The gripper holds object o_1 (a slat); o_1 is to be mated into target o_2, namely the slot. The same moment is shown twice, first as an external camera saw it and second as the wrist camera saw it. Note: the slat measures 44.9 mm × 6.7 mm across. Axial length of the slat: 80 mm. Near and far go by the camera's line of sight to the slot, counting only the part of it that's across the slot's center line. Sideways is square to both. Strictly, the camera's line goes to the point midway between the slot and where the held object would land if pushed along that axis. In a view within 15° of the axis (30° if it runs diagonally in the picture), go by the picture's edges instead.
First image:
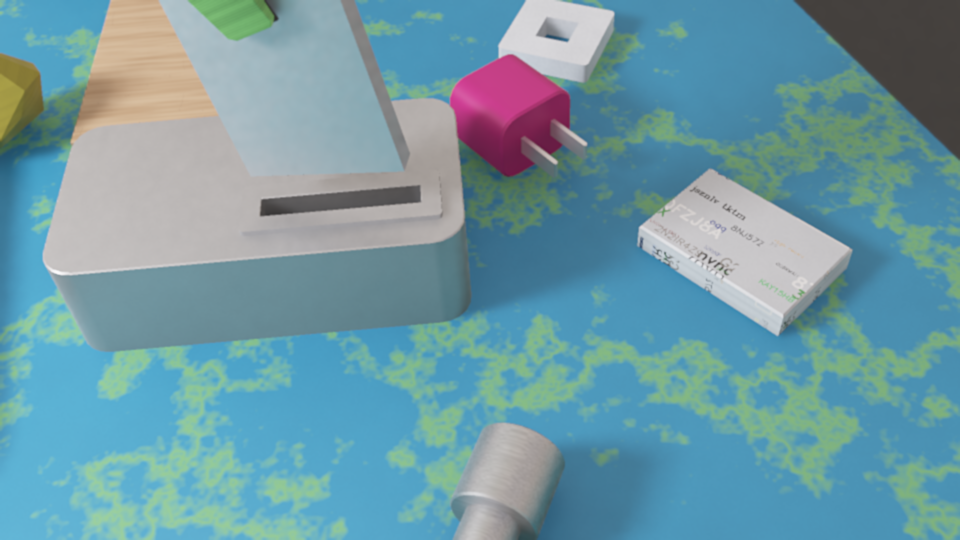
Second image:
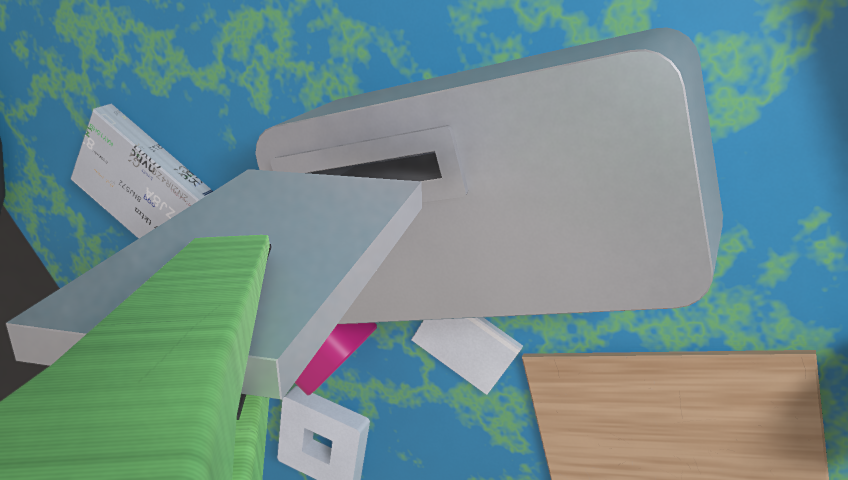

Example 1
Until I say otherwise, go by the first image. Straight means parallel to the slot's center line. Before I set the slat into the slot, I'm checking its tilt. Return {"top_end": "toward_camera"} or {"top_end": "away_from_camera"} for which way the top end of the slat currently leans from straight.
{"top_end": "away_from_camera"}
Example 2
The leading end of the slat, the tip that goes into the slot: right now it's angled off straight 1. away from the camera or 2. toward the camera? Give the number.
2
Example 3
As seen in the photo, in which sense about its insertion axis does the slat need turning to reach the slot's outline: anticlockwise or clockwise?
anticlockwise
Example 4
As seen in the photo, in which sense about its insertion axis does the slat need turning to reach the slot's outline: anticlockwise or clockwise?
anticlockwise
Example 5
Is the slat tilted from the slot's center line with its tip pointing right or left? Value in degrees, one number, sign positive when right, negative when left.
9
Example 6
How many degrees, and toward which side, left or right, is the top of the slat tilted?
9 degrees, left
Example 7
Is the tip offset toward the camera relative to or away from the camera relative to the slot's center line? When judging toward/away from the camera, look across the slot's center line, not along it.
Toward
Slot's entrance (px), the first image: (340, 200)
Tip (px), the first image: (329, 165)
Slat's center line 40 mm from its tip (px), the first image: (276, 45)
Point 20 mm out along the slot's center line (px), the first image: (329, 147)
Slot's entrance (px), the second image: (362, 176)
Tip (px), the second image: (333, 188)
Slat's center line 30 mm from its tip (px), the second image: (281, 233)
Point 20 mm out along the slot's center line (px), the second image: (322, 202)
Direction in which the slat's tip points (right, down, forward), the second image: [0.24, -0.38, 0.89]
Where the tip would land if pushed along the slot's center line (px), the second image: (363, 169)
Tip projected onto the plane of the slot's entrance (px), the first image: (337, 205)
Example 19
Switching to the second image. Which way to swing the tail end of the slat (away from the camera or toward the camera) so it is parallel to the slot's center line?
Away
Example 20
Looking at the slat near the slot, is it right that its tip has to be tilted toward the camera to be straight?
Yes
